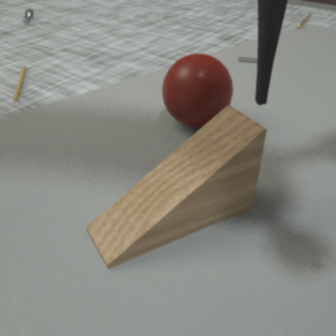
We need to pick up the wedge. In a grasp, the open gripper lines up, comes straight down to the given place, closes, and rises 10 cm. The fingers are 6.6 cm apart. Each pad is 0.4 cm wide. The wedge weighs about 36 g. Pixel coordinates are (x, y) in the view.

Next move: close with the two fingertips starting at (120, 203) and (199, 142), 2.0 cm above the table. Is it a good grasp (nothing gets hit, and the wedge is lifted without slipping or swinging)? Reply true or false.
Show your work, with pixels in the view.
Way in: clear.
The fingers overlap it by 0.8 cm from their tips.
They meet a corner or a slope.
That's too steep for friction to hold.
Answer: false
